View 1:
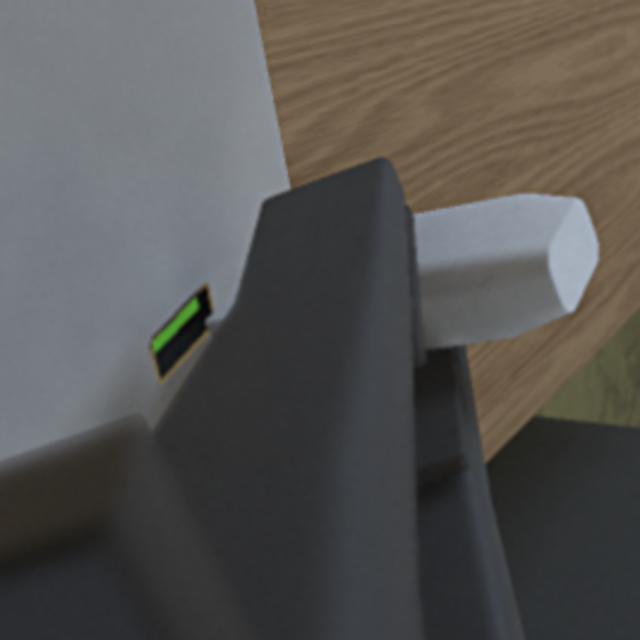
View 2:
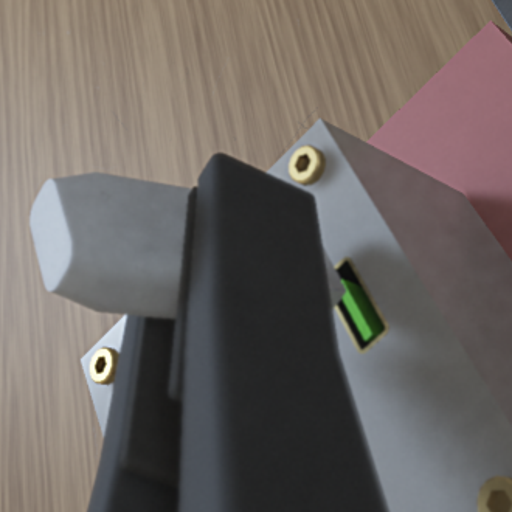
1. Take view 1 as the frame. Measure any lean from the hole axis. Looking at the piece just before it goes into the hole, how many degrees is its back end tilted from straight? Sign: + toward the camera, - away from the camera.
+5.7°
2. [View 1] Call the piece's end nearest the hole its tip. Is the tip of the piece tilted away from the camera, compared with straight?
Yes
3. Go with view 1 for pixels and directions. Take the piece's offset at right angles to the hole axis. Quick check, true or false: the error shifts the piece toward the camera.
False
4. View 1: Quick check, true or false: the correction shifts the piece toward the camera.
True
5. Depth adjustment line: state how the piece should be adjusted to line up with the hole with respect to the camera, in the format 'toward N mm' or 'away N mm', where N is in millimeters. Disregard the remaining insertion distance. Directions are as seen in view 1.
toward 4 mm
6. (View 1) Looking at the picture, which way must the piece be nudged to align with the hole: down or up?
Down
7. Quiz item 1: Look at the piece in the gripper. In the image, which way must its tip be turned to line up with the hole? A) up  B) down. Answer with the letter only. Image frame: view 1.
A
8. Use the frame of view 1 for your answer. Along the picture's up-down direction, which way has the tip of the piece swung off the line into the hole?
Downward
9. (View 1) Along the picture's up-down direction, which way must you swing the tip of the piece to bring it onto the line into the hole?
Upward
